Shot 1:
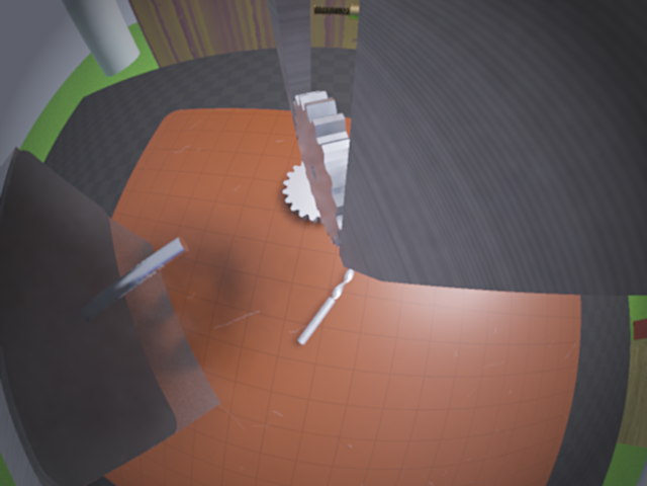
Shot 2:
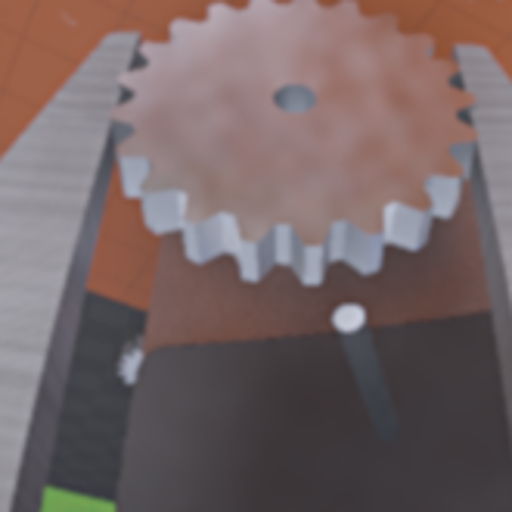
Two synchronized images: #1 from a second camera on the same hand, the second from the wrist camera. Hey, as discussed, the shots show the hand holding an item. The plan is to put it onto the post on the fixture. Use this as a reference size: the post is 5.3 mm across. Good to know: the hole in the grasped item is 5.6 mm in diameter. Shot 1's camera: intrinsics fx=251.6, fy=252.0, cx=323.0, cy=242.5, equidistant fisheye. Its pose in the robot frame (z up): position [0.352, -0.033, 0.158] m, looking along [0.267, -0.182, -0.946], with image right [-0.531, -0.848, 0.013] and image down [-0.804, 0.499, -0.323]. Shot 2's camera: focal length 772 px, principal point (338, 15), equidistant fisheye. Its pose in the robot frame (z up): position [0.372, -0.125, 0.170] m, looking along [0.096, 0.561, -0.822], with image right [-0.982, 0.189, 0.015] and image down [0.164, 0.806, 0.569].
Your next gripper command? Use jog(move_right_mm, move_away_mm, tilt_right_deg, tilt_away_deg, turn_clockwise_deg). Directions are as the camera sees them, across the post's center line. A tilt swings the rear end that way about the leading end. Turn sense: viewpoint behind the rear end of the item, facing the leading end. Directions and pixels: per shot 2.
jog(-0.6, 0.3, -13, 4, 0)

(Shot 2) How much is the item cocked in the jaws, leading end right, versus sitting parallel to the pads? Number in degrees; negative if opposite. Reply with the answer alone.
0
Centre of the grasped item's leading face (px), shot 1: (313, 172)
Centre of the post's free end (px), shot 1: (183, 244)
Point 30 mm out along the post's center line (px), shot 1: (269, 193)
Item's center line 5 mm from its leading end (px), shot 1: (329, 168)
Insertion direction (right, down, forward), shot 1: [-0.85, 0.50, -0.18]
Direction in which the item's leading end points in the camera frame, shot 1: [-0.95, 0.29, -0.10]
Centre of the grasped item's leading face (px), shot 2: (293, 137)
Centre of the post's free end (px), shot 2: (348, 317)
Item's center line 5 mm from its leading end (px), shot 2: (294, 110)
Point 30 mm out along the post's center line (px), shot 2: (312, 208)
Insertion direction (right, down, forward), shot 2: [0.19, 0.81, 0.56]
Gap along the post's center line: 0.0447 m
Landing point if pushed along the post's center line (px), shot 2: (352, 317)
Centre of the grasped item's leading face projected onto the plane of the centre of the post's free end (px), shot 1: (184, 245)
